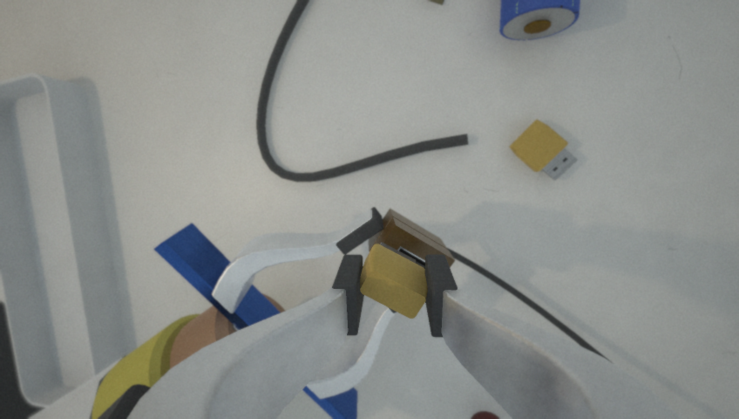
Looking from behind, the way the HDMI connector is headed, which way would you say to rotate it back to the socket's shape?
Clockwise.
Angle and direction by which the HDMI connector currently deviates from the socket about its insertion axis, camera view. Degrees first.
4.6° counterclockwise
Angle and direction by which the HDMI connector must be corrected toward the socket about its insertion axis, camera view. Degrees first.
4.6° clockwise
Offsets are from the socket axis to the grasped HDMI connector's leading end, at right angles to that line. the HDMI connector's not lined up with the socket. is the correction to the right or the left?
to the right
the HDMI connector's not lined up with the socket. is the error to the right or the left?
to the left
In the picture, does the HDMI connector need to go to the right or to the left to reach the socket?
It needs to go to the right.
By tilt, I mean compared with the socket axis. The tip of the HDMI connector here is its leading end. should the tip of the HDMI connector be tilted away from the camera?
no
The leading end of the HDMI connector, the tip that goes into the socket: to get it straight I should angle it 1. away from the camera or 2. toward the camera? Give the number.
2
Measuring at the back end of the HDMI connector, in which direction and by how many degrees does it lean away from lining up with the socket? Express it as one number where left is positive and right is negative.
+6.8°
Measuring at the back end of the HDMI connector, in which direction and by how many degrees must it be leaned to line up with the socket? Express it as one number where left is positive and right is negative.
-6.8°
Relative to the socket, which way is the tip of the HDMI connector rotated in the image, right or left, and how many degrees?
Right, 6.8 degrees
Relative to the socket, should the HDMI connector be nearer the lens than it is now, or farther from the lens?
Farther
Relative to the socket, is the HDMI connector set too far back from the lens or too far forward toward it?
Too far forward toward the lens, 7 mm.
